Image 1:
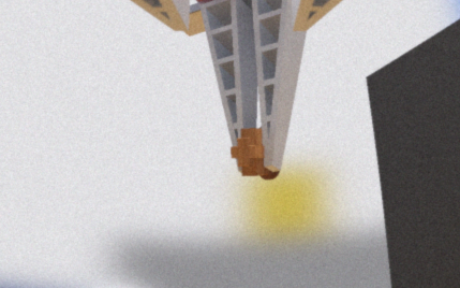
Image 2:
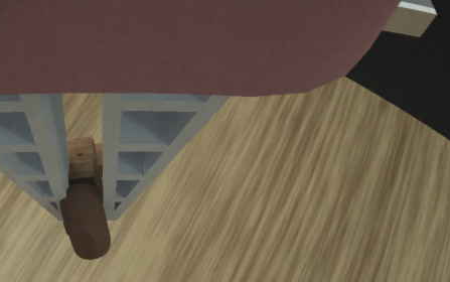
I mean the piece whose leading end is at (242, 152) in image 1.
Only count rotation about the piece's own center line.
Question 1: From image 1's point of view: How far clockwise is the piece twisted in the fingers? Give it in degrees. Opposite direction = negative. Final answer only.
8
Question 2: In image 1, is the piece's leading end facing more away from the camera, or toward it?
Toward
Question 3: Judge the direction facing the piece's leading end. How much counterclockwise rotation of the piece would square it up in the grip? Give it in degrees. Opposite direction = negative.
8
